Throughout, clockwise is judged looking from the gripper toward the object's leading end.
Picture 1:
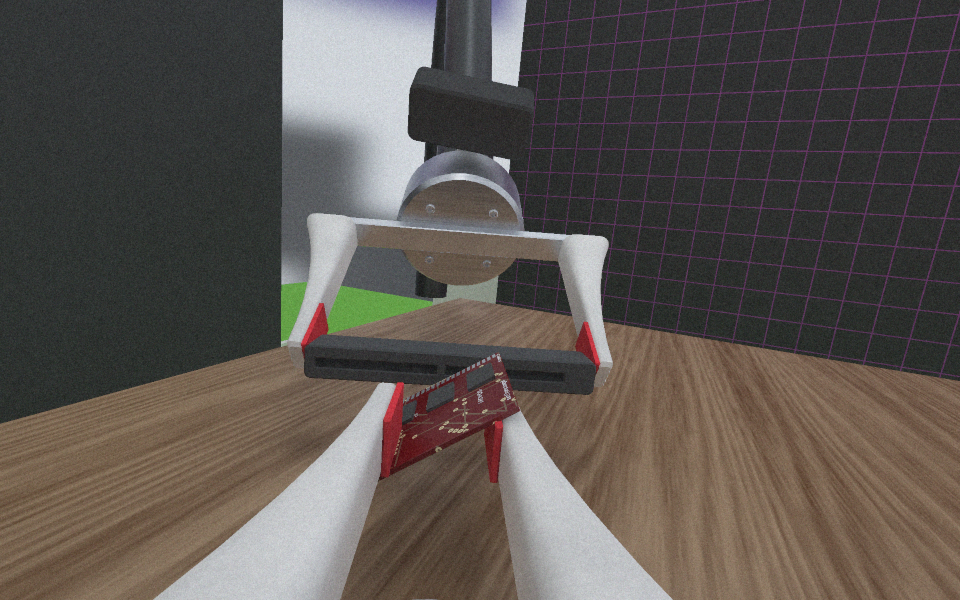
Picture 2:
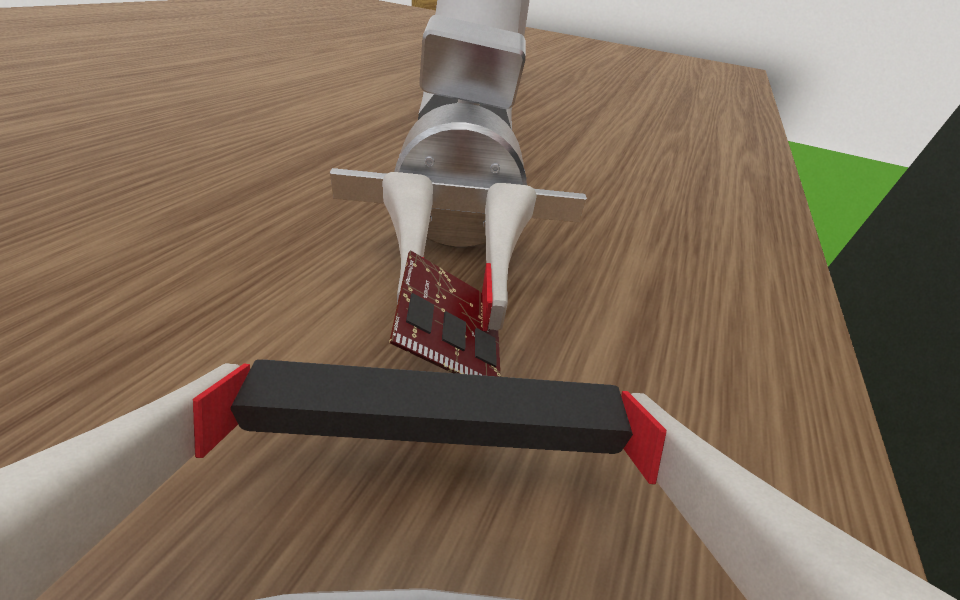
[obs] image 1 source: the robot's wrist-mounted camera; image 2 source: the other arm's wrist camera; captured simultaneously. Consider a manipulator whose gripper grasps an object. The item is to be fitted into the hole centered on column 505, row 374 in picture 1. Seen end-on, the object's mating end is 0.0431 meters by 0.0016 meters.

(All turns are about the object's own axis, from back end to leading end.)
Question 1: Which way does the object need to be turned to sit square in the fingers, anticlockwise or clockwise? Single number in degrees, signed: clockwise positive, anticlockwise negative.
32
